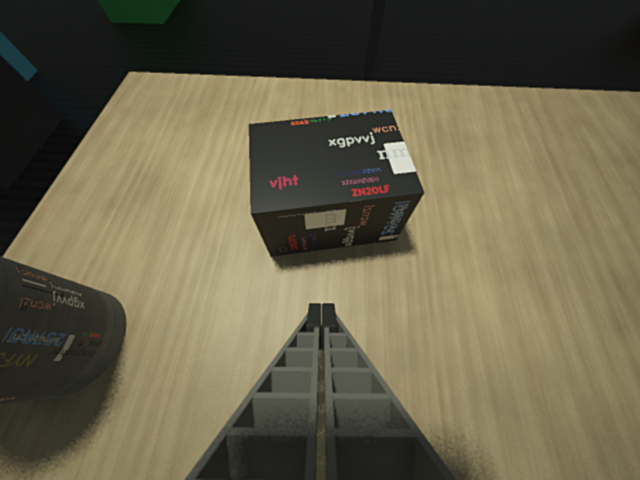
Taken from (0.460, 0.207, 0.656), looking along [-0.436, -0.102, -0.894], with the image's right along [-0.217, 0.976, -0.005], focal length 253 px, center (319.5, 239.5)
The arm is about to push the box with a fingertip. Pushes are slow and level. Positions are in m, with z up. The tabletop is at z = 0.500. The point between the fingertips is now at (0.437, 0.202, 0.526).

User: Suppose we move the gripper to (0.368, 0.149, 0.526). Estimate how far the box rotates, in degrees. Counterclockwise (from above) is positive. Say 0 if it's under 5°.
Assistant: -38

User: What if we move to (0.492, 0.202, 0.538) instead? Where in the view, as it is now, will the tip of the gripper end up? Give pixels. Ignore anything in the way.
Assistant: (289, 458)
